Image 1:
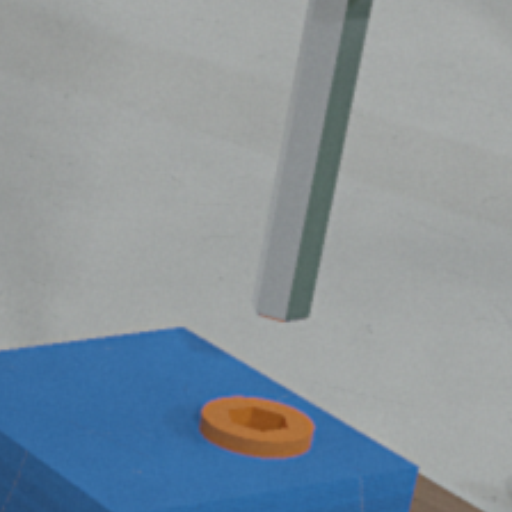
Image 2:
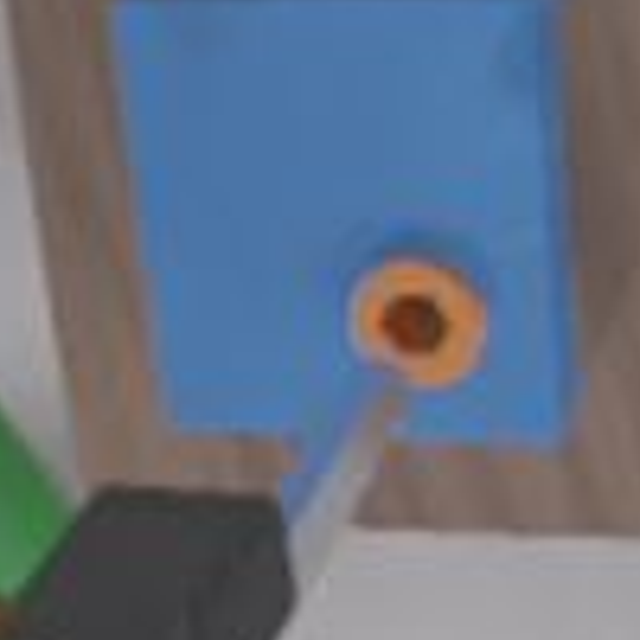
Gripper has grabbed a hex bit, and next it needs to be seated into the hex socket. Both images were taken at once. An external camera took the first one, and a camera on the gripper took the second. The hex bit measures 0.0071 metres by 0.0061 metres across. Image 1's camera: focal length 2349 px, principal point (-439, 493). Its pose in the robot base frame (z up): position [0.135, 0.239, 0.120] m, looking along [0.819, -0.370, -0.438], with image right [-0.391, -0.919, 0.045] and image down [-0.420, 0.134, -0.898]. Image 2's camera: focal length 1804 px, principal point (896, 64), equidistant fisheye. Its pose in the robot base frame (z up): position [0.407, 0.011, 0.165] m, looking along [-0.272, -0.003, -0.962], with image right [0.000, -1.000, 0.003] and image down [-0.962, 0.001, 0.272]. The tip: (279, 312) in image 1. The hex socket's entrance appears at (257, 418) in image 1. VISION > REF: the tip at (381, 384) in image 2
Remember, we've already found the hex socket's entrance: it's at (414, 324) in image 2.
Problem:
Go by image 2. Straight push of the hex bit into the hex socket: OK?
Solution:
Yes. It's lined up and straight, so guide it straight in.
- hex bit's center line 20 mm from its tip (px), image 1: (311, 149)
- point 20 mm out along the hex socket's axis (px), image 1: (288, 261)
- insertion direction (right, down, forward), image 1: [-0.05, 0.90, 0.44]
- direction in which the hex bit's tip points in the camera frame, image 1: [-0.05, 0.89, 0.44]
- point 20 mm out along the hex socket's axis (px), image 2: (360, 417)
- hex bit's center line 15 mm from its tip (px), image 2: (335, 463)
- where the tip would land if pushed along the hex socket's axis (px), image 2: (417, 324)
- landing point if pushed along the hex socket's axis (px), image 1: (259, 418)
